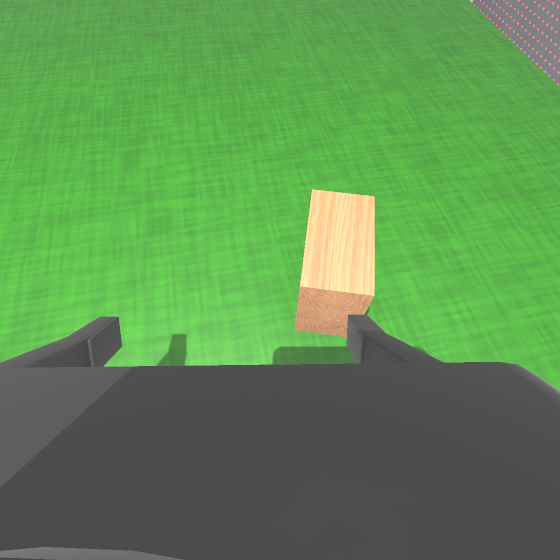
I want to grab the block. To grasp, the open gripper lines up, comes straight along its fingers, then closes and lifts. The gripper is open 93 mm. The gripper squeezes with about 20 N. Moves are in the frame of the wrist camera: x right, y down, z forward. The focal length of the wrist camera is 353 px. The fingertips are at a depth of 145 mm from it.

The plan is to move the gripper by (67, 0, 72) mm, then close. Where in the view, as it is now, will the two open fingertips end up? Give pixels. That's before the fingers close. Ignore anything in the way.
(282, 314) and (432, 313)

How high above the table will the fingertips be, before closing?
16 mm

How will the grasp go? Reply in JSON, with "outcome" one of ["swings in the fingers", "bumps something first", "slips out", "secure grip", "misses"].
{"outcome": "secure grip"}
